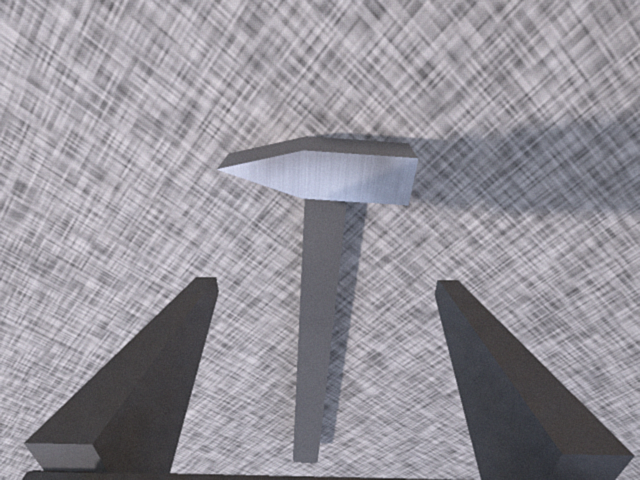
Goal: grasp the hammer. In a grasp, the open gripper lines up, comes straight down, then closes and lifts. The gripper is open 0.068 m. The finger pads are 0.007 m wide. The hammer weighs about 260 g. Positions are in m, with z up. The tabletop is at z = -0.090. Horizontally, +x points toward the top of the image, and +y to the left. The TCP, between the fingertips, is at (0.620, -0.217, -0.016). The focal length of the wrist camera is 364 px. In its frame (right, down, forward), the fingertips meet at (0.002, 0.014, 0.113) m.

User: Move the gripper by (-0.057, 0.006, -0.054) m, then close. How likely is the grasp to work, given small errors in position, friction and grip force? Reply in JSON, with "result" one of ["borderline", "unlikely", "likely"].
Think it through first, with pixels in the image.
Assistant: Open fingertips: (249, 305) and (380, 307)
Their height above the table: 0.020 m
Way in: clear.
Between the pads: nothing. They close 0.004 m short of it.
Answer: {"result": "unlikely"}
